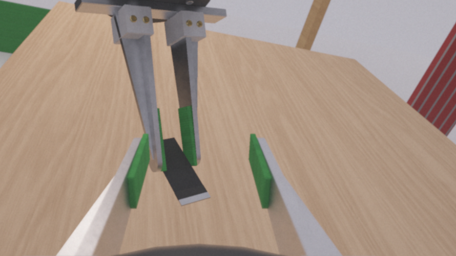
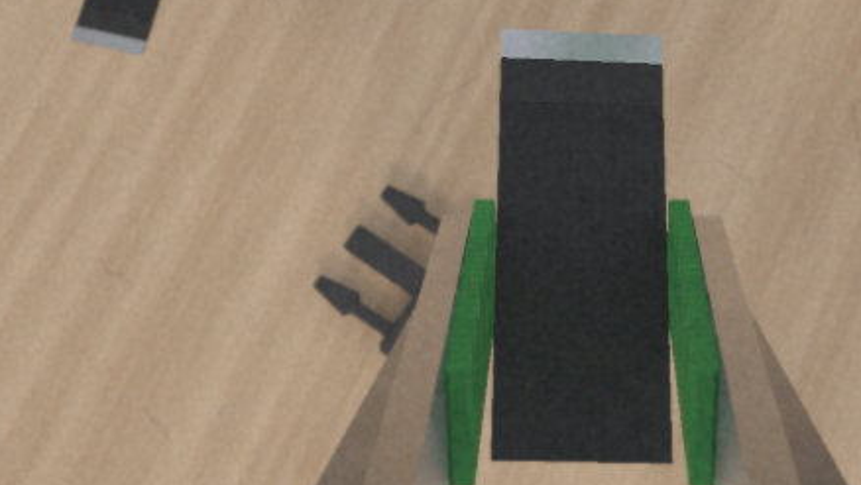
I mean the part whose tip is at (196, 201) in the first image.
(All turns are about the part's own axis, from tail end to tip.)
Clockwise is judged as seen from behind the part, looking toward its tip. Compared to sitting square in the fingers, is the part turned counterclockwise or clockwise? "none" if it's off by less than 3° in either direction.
clockwise

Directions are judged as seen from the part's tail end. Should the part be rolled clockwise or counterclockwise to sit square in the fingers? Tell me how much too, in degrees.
5° counterclockwise

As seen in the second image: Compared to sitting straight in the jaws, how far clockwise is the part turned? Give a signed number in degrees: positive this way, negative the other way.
5

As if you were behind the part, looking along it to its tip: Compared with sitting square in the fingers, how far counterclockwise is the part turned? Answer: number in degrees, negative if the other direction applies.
-5
